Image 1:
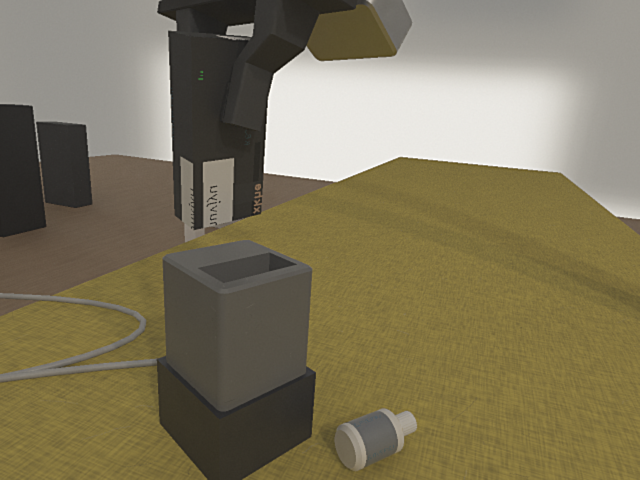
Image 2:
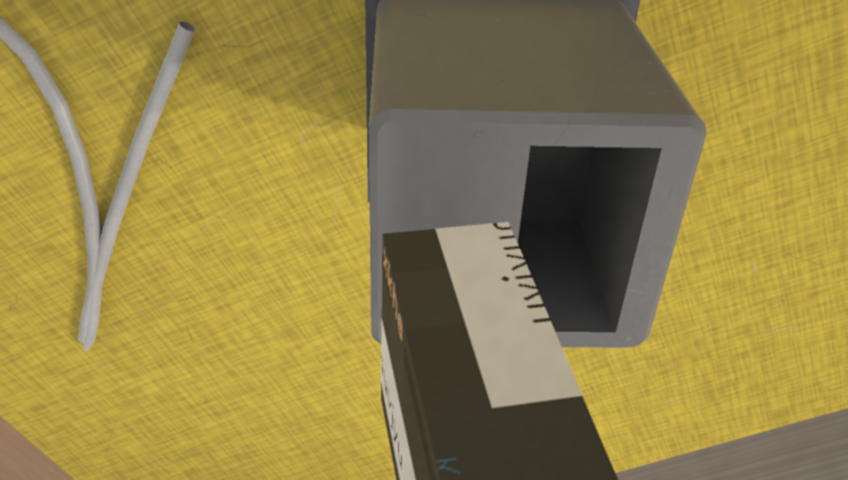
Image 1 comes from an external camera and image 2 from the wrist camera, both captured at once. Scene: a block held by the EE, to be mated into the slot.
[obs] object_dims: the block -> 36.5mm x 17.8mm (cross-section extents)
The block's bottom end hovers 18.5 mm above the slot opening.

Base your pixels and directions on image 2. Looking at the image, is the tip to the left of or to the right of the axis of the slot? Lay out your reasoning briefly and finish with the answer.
Tip at [438, 318], slot at [577, 247]
Gap along the axis ≈ 18.5 mm
Pushed straight in, it lands at [434, 246]
Its miss has a component of 140.1 px to the left
Scale that way ≈ 5.78 px/mm
Offset = 140.1 / 5.78 = 24.2 mm
So: left

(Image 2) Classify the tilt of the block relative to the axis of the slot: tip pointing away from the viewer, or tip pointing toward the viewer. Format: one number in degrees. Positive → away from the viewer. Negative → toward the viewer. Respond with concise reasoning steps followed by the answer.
Tip at [438, 318]
20 mm back along its center line: [469, 425]
If it were straight, that would be at [444, 418]
The difference has a component of 12.8 px away from the viewer
At about 5.03 px/mm, that's 12.8 / 5.03 = 2.5 mm
Its rear end leans asin(2.5 / 20) = 7° that way, so its tip points toward the viewer
So: -7

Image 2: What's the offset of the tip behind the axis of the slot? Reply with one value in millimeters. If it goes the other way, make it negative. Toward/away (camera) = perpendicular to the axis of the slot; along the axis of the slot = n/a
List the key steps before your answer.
Image 2: tip at [438, 318], slot at [577, 247]
Image 1: tip at [219, 214], slot at [248, 266]
Let g be the gap along the axis, d the offset away from image 2's camera, and s the offset to the right in image 2
s ≈ -24.2 mm
In image 2 it looks 4.2 mm out along the axis: 0.62 g + 0.77 d + 0.11 s = 4.2
In image 1 it looks 24.4 mm out along the axis: 0.94 g - 0.26 d - 0.22 s = 24.4
Solving: g = 18.6 mm, d = -6.1 mm
So: -6.1

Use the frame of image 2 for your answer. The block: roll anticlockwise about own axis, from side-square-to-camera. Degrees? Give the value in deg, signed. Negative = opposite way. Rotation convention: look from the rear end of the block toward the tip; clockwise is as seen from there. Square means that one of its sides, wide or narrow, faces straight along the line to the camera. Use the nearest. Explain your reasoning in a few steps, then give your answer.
Across its tip, its midline runs from [381, 324] to [494, 311]
Square to the camera, that would run from [383, 333] to [494, 302]
So it's rolled about 14° clockwise
So: -14

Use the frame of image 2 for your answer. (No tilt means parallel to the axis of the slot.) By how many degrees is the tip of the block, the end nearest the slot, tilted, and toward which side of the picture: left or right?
8° to the left

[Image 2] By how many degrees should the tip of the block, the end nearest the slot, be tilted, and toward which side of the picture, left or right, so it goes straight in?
8° to the right
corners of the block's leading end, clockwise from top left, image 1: [174, 215], [240, 201], [261, 214], [193, 230]
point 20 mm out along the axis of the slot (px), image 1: [249, 223]
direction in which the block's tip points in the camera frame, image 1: [-0.12, 0.88, 0.46]
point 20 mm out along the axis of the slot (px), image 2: [601, 325]
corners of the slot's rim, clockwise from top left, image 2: [530, 145], [661, 147], [616, 332], [505, 331]
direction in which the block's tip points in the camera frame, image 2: [-0.19, -0.66, 0.72]
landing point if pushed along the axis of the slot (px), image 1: [219, 251]

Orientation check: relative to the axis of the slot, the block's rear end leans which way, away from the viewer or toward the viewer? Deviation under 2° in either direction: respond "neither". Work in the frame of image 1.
toward

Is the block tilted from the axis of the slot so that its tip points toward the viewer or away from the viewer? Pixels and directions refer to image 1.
away
